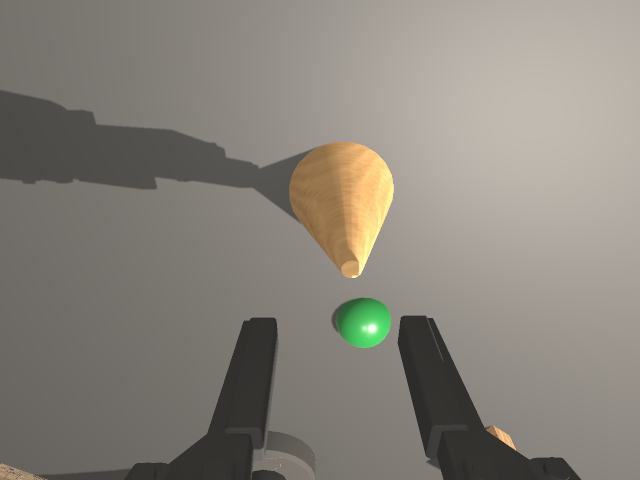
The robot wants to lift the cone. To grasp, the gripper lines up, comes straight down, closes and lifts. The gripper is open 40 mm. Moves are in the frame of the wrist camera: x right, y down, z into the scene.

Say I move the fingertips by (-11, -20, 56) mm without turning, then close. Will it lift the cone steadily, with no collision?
No

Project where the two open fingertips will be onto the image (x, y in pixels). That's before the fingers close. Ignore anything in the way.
(267, 262) and (351, 261)

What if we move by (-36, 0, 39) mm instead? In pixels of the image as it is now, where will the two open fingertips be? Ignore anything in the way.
(206, 310) and (298, 309)

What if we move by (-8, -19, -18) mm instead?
(242, 281) and (383, 279)

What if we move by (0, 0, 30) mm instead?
(285, 314) and (383, 312)

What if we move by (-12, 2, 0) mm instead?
(240, 338) and (361, 336)

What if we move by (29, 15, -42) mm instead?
(386, 448) and (569, 446)

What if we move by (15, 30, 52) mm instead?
(322, 369) and (407, 368)

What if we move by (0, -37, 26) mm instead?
(285, 223) and (385, 222)
